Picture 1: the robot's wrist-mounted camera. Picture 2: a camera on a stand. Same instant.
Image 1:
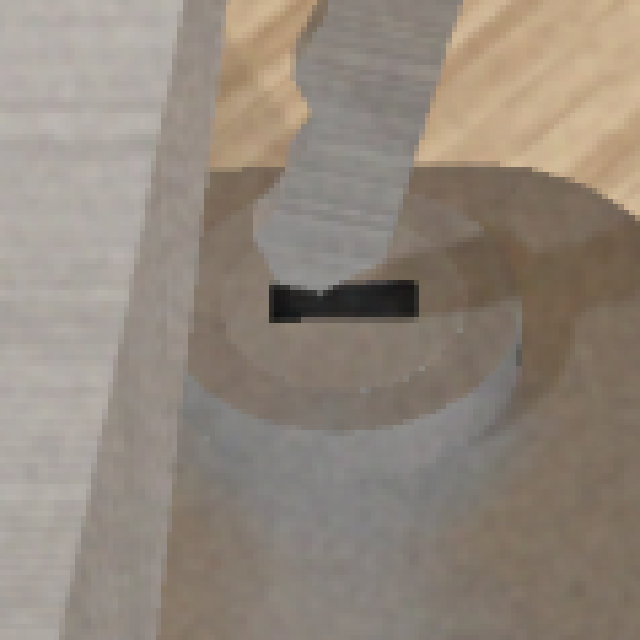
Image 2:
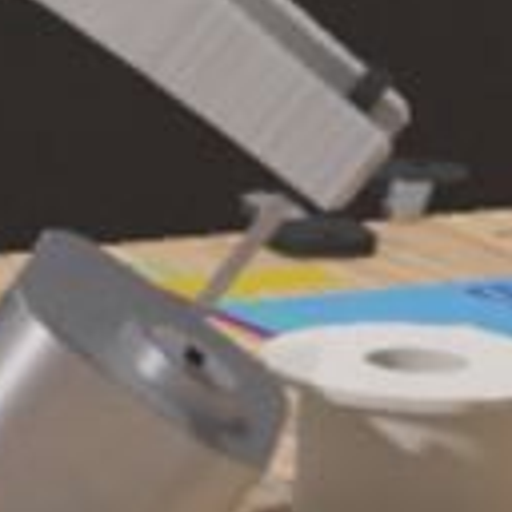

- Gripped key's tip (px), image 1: (301, 271)
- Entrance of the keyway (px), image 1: (343, 301)
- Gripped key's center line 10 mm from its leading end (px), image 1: (341, 130)
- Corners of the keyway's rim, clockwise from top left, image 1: (269, 283), (418, 280), (419, 319), (268, 322)
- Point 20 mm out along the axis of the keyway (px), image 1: (339, 17)
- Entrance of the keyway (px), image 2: (194, 356)
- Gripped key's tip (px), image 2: (199, 310)
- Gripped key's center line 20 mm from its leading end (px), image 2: (279, 206)
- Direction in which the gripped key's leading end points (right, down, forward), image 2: [-0.50, 0.68, 0.54]
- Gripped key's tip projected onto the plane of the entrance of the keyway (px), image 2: (177, 339)
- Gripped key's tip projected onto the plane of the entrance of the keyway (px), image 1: (303, 342)

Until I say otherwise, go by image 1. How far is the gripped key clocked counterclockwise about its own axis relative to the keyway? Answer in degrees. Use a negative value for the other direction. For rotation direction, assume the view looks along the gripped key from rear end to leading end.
-2

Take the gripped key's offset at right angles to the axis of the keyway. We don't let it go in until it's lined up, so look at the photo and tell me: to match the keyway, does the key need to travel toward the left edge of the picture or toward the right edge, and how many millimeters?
Toward the right edge, 2.4 mm

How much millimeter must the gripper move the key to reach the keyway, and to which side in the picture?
2.4 mm to the right

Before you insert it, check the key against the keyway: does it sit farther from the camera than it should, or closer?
Closer

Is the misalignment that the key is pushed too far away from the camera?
No

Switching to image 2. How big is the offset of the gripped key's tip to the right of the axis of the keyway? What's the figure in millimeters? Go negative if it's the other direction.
-3.4

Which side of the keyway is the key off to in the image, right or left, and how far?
Left, 3.4 mm
